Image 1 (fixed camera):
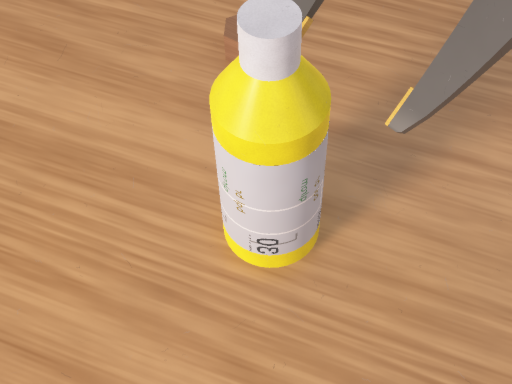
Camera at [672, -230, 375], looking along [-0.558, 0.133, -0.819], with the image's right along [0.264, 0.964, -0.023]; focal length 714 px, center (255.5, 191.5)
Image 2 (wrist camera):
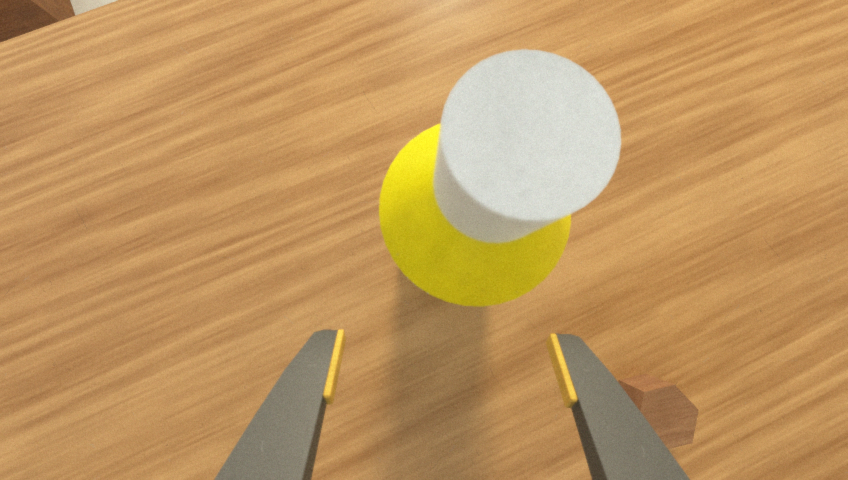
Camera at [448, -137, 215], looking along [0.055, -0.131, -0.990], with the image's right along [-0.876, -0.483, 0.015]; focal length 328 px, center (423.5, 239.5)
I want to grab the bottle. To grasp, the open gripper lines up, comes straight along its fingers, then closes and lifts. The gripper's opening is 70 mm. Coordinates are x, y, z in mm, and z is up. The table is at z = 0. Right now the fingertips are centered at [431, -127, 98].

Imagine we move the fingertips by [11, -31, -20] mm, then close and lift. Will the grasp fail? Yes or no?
No

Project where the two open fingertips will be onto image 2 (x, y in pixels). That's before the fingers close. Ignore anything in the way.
[371, 247] and [537, 250]

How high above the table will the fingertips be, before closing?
79 mm
